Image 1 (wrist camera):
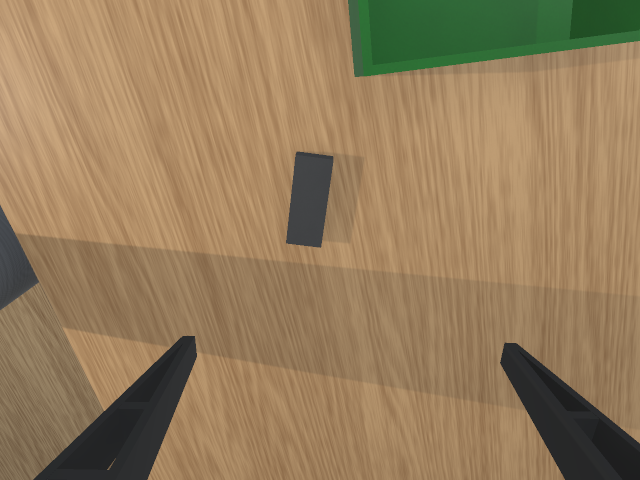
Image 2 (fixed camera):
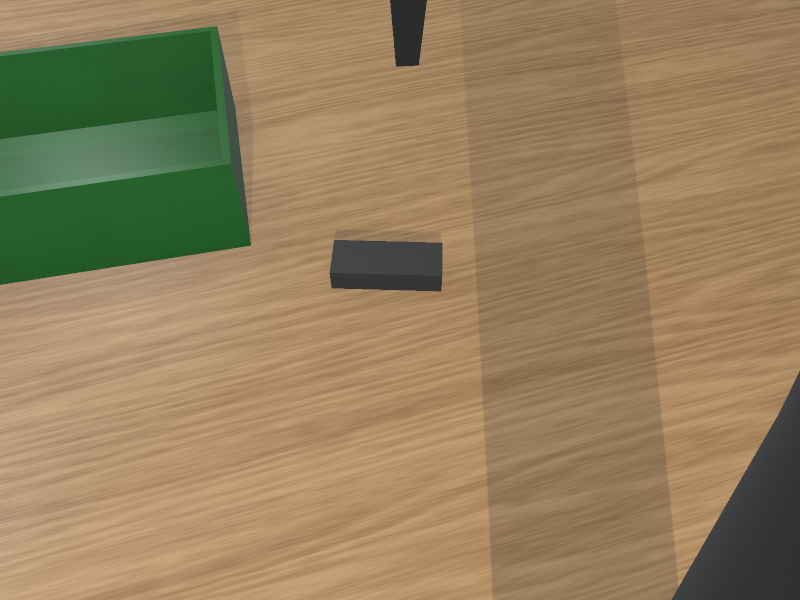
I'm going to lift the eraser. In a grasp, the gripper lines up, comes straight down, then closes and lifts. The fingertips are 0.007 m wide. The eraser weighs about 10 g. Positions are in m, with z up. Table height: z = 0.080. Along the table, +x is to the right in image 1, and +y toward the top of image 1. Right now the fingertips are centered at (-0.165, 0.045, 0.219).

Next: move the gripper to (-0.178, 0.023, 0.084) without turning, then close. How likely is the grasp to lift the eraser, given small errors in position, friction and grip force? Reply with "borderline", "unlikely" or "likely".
borderline

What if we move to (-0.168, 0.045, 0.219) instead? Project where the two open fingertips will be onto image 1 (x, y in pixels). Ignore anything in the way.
(184, 346) and (490, 353)

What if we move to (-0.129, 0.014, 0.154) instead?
(317, 319) and (512, 323)

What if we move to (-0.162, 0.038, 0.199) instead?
(221, 328) and (484, 334)

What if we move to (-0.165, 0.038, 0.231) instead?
(185, 393) and (516, 400)
